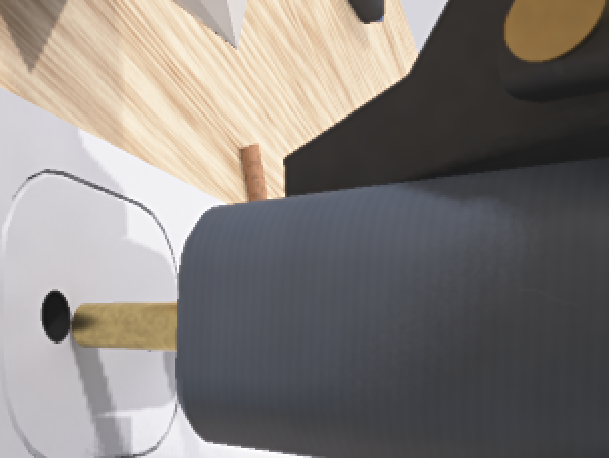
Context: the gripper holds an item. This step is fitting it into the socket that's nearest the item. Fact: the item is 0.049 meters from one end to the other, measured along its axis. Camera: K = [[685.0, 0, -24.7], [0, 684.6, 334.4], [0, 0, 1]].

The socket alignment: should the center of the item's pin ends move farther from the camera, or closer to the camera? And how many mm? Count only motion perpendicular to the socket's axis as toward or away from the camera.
Closer, 3.9 mm
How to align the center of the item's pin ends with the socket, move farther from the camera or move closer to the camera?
Closer
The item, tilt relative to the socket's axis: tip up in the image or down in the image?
Up
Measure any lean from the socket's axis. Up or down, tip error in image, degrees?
Up 3°
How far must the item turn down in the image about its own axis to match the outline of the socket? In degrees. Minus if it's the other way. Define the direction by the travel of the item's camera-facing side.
-1
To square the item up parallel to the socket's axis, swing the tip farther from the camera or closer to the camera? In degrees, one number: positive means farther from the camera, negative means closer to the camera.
-6
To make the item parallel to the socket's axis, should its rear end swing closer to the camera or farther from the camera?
Farther
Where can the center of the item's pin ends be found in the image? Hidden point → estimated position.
(135, 328)
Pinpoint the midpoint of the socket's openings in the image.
(107, 323)
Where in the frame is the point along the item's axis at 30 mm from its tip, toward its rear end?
(465, 334)
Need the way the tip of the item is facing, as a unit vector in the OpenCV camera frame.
[-0.69, -0.02, 0.73]
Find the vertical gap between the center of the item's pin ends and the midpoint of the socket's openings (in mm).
1.2 mm
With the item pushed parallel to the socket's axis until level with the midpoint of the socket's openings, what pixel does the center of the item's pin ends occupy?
(125, 329)
